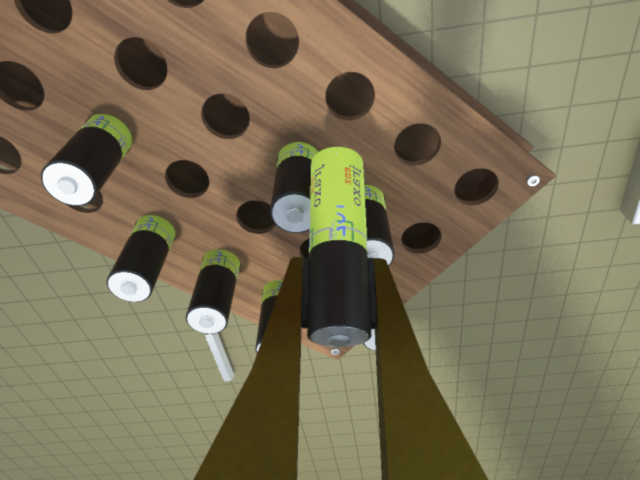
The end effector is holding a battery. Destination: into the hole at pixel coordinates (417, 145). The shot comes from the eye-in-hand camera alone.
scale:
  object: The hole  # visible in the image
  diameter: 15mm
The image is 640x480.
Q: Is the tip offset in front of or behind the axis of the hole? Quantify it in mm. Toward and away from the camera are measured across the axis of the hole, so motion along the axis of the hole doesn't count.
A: In front, 12.2 mm

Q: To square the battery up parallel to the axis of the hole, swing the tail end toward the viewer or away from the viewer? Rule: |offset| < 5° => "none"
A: Toward

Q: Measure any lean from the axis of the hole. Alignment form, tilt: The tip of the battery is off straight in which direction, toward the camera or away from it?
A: The tip is off straight by 20° toward the camera.

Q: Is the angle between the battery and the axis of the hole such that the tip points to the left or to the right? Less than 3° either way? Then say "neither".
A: Right

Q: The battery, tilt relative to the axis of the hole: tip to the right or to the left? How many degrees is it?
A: Right, 6°
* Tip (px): [337, 163]
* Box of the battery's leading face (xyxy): [311, 145, 362, 179]
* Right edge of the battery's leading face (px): [362, 159]
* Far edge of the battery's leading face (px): [343, 179]
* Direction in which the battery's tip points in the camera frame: [0.01, -0.86, 0.52]
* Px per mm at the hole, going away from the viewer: 2.8
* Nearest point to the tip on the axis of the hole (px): [430, 180]
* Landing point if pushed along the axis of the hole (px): [335, 129]
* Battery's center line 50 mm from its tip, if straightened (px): [343, 291]
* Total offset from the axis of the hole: 27.2 mm
